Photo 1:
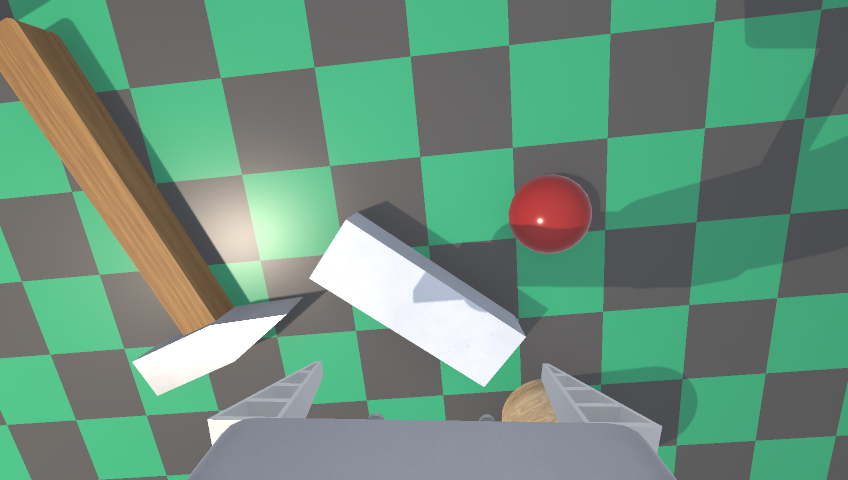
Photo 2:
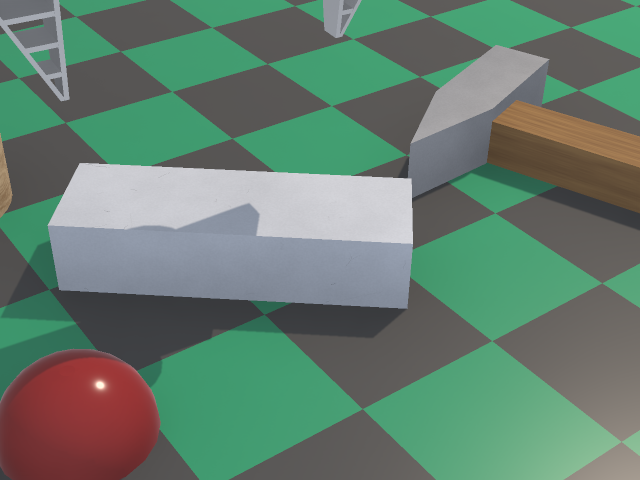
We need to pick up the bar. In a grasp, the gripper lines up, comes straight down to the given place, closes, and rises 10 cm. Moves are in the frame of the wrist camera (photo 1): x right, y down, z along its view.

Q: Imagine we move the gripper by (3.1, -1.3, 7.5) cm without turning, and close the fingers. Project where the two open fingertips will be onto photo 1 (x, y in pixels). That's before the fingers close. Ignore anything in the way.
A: (400, 307) and (547, 308)

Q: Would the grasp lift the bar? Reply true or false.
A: false

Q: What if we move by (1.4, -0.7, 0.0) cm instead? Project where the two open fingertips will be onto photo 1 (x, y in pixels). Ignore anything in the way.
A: (354, 352) and (573, 355)

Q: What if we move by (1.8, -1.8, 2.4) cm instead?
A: (371, 316) and (560, 318)

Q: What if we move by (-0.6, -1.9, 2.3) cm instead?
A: (325, 316) and (515, 317)

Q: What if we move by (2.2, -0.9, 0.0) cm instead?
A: (370, 348) and (590, 350)
